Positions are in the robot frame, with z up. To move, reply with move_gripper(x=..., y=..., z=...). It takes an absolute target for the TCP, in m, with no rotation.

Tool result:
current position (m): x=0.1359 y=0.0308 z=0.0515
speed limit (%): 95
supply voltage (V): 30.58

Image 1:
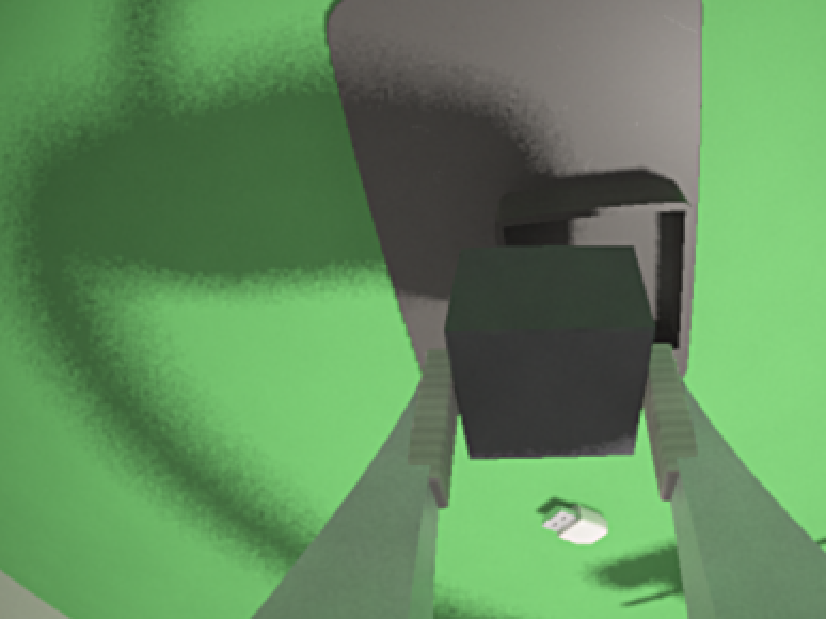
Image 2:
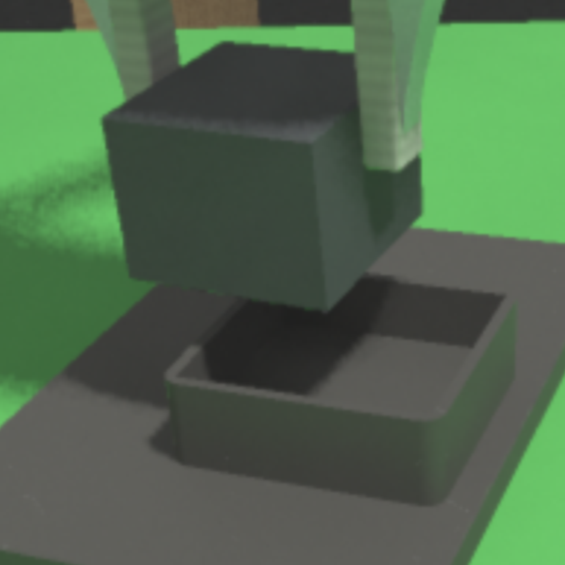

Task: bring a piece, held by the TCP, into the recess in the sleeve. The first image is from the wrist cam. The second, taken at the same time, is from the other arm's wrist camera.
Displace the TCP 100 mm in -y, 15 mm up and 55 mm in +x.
move_gripper(x=0.1909, y=-0.0692, z=0.0665)

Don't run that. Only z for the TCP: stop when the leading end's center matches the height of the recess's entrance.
move_gripper(x=0.1359, y=0.0308, z=0.0397)
